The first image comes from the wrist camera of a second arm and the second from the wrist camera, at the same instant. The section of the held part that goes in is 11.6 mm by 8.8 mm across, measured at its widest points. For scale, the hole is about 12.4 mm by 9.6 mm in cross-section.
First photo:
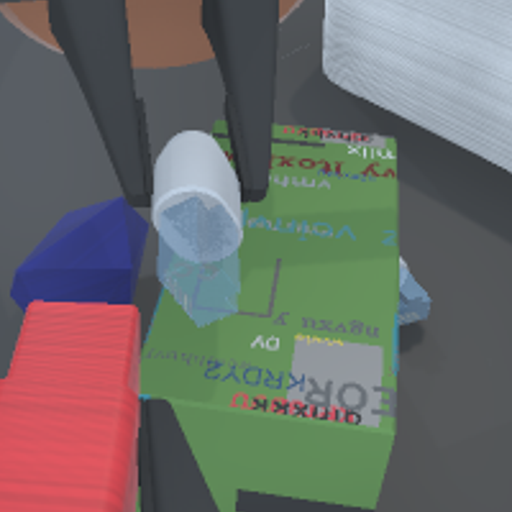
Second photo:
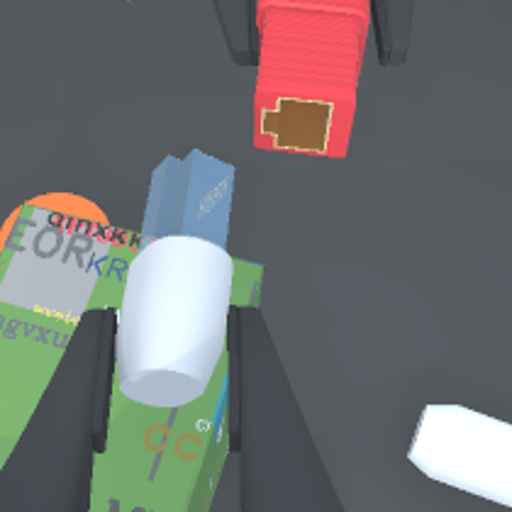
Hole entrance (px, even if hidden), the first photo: (85, 347)
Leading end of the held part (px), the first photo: (198, 296)
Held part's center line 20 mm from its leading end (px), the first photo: (197, 207)
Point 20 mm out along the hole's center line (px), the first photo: (103, 262)
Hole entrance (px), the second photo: (302, 125)
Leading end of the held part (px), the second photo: (194, 177)
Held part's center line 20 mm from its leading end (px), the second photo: (176, 296)
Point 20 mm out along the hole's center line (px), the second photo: (289, 243)
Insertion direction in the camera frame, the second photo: [0.18, -0.89, 0.42]
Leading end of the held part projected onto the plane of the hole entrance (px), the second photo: (205, 112)
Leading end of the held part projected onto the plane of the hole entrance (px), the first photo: (195, 349)
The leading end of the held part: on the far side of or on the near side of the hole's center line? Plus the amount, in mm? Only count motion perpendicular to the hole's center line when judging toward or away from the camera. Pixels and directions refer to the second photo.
0.2 mm to the far side
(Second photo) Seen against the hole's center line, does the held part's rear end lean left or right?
Right
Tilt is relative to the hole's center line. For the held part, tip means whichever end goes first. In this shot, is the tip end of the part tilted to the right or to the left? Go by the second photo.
It's tilted to the left.
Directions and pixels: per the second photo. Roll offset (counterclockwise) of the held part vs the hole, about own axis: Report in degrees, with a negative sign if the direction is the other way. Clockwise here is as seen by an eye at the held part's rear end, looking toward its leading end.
-31
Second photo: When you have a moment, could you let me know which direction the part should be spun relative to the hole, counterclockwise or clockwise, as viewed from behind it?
Counterclockwise
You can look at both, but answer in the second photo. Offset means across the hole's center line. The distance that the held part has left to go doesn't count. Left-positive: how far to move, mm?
-14.7 mm
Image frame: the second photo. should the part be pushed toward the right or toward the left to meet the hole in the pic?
toward the right
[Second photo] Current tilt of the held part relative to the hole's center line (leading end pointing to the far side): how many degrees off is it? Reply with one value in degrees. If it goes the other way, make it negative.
7
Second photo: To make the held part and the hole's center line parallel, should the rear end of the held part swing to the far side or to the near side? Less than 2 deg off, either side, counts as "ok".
Far side
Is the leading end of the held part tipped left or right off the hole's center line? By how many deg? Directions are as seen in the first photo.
3 deg right
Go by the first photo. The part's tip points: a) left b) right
b
